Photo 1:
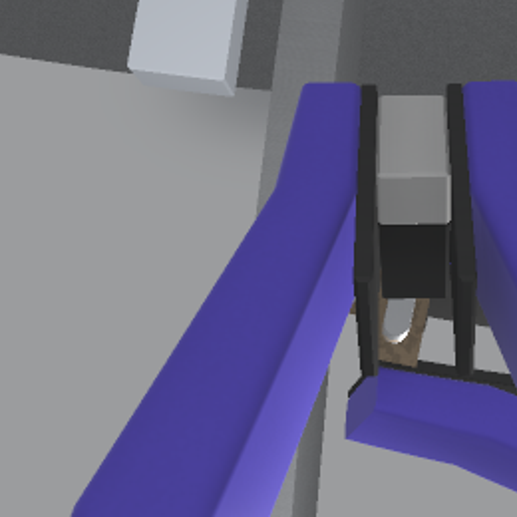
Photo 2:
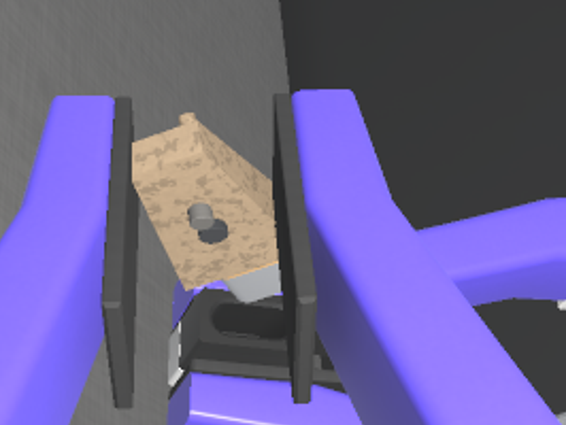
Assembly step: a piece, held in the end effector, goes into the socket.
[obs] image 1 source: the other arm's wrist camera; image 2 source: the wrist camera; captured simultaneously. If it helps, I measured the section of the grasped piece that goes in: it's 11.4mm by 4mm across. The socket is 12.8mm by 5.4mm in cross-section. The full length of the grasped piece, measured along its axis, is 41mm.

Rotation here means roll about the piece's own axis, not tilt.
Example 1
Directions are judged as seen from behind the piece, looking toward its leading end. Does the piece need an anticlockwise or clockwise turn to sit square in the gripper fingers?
Clockwise
